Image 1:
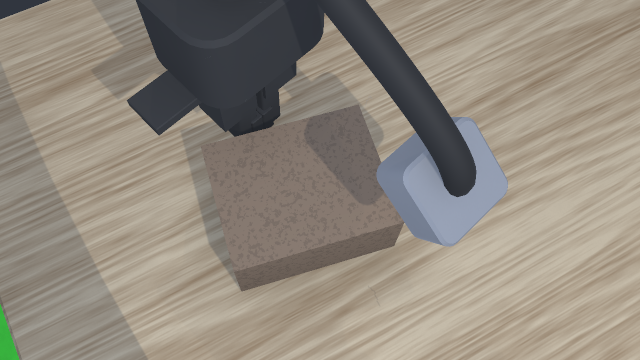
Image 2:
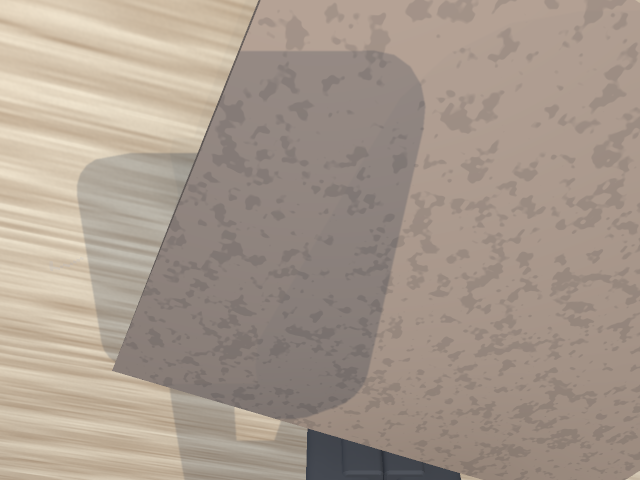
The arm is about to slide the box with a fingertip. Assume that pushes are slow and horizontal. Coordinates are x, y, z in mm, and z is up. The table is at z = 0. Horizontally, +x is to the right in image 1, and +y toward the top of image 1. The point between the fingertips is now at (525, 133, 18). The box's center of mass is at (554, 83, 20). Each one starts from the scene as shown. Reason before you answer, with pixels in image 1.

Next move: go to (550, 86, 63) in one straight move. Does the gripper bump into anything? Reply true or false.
Path of the gripper's tip: (253, 121) to (292, 159)
Height above the table: 18 mm to 63 mm
After 7 mm, a finger hits the box at (248, 148).
Answer: true

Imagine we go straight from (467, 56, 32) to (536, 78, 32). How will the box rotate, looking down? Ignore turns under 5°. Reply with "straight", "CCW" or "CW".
Center of mass: (300, 197)
Path: (134, 235) to (266, 198)
The line of the push goes through the center of mass.
That leaves almost no lever to turn it.
Answer: straight

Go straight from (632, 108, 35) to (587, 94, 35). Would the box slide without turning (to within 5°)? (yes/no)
Center of mass: (300, 197)
Path: (440, 148) to (361, 170)
The line of the push goes through the center of mass.
That leaves almost no lever to turn it.
Answer: yes
